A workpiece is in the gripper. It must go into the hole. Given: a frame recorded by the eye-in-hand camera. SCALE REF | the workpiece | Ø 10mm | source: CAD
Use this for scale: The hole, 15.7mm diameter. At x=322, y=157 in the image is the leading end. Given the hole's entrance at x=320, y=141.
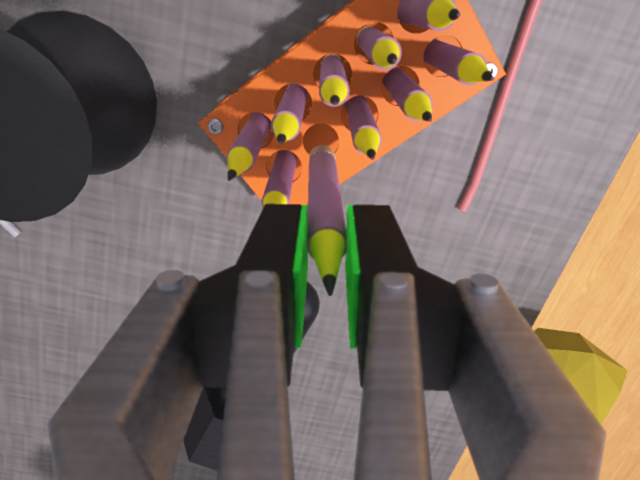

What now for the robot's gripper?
It's lined up and straight, so push it straight in.

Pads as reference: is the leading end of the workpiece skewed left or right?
Left

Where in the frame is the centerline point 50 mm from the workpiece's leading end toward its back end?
x=324, y=206

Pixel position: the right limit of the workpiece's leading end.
x=332, y=156

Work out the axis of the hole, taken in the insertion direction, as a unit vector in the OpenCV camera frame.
[0.01, -0.44, 0.90]

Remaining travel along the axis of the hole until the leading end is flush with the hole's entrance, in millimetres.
Hard to tell from nearly end-on: roughly 11 to 33 mm. A look from the side would settle it.

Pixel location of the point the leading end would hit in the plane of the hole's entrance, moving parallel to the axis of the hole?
x=322, y=140
